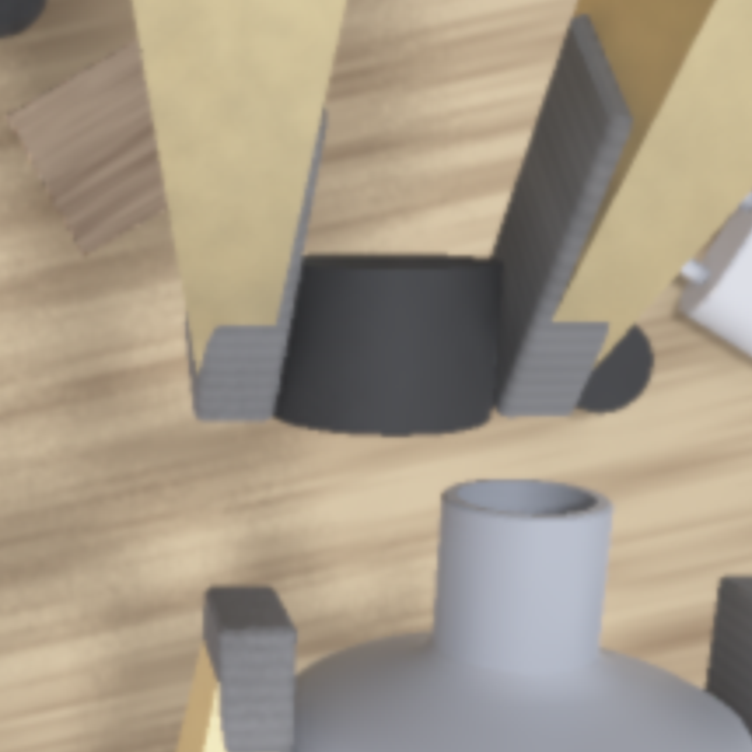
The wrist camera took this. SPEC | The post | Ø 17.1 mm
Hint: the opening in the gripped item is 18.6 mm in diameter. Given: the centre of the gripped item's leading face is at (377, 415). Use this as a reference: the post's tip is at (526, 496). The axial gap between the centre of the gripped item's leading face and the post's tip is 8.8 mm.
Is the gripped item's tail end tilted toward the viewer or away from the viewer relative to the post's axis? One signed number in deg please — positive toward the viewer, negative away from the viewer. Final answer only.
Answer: 0
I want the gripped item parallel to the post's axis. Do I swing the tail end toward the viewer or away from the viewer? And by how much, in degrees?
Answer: 0°
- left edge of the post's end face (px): (441, 492)
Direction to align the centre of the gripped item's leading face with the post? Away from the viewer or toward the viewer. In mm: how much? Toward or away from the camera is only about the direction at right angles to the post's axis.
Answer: away, 4.6 mm
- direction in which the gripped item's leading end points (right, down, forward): [0.01, 0.96, 0.28]
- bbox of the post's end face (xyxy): [442, 477, 614, 518]
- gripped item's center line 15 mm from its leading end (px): (385, 263)
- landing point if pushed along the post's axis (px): (373, 499)
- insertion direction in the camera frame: [0.01, 0.96, 0.28]
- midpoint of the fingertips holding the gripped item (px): (373, 366)
